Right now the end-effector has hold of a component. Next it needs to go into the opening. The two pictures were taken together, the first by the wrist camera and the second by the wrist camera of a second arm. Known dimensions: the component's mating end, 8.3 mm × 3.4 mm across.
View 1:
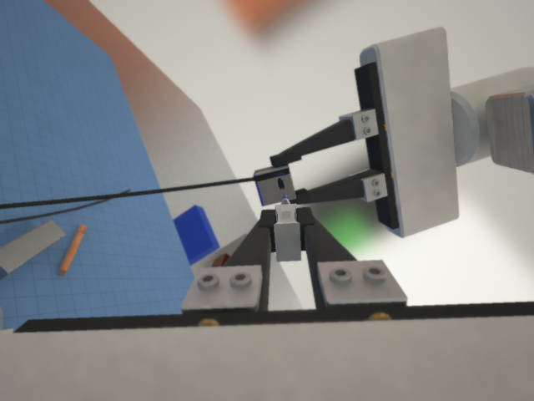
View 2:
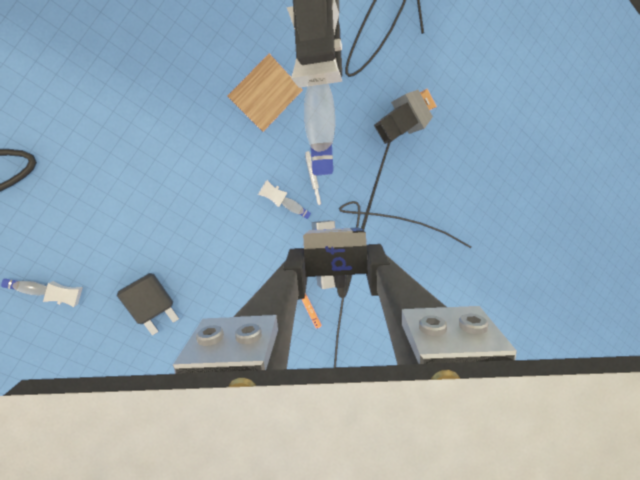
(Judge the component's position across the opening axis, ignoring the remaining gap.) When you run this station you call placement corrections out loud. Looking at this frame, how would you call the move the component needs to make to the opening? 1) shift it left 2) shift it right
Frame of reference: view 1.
1
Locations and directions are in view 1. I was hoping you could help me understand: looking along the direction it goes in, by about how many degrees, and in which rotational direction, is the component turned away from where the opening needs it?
10° clockwise
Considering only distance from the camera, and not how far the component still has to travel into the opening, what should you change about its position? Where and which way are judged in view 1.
Move it closer to the camera
